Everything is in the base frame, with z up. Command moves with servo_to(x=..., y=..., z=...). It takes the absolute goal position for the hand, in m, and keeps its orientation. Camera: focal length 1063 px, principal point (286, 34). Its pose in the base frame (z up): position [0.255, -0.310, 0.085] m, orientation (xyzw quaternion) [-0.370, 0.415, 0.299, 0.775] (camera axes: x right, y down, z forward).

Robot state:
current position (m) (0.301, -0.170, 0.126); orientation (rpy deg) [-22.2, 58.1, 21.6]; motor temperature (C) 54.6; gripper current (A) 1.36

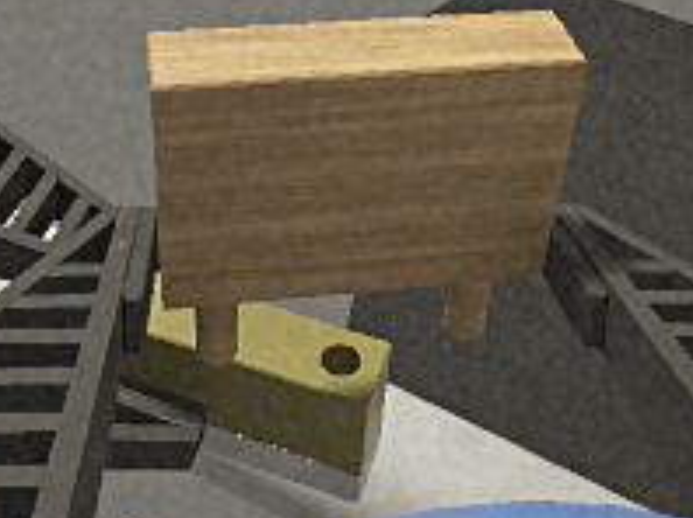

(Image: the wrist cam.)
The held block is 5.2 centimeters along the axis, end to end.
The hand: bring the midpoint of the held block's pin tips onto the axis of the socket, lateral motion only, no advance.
servo_to(x=0.298, y=-0.170, z=0.144)
